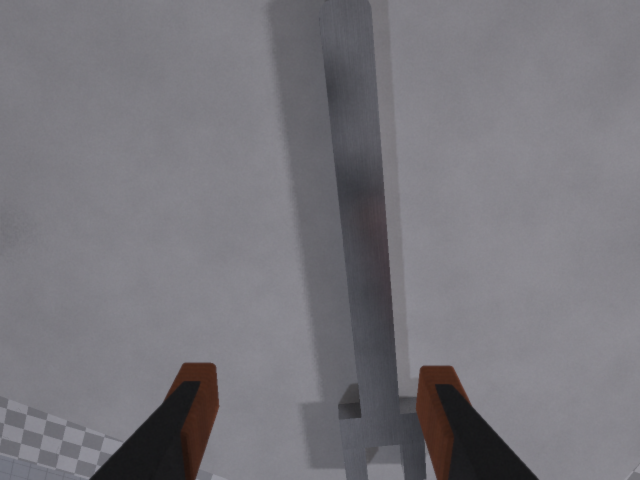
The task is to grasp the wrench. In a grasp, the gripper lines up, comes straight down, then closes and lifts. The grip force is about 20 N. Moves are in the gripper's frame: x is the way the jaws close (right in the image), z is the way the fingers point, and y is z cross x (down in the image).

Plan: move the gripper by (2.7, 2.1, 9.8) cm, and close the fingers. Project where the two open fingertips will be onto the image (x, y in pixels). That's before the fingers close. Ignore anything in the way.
(313, 300) and (425, 302)

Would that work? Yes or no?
Yes
